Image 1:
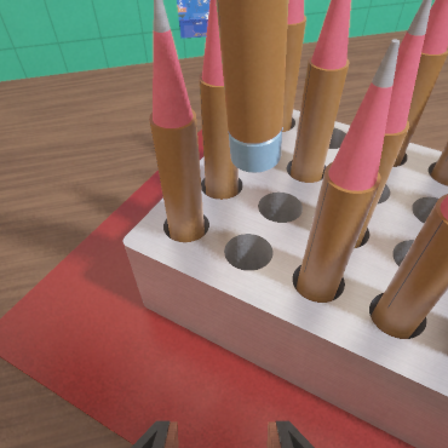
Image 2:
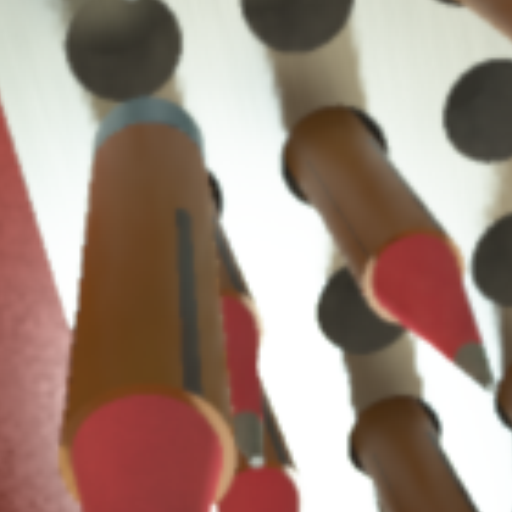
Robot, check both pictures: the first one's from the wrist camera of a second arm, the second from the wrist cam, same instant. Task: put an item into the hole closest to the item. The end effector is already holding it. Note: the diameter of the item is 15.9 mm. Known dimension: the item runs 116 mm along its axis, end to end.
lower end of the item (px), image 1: (255, 157)
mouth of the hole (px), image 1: (248, 251)
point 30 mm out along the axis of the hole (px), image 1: (252, 196)
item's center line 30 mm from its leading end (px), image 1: (253, 60)
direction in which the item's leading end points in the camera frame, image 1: [0.09, 0.50, 0.86]
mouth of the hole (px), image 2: (124, 45)
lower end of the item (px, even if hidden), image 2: (148, 148)
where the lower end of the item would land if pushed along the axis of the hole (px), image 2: (116, 54)
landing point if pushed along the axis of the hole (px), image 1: (249, 255)

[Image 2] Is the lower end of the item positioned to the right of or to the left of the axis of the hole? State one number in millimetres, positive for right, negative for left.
-2

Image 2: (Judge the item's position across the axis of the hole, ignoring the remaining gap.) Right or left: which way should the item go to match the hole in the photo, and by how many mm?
Right, 2 mm

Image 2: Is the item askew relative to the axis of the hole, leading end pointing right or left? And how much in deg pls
right, 7 degrees

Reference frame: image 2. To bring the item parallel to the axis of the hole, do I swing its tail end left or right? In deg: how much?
right, 7 degrees

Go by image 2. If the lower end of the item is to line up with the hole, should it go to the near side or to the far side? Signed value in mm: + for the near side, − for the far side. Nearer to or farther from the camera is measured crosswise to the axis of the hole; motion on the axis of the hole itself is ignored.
+1

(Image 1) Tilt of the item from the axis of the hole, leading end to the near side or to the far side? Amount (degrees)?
far side, 5 degrees

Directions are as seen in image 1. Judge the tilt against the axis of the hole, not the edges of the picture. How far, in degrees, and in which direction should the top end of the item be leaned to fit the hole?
4° to the right
